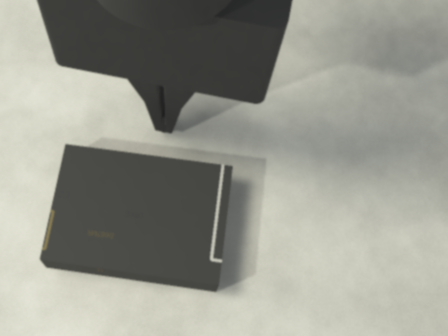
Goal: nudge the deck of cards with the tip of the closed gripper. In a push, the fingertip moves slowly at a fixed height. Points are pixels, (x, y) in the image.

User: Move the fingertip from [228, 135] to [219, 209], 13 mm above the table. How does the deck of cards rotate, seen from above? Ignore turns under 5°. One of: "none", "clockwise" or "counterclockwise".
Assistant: clockwise
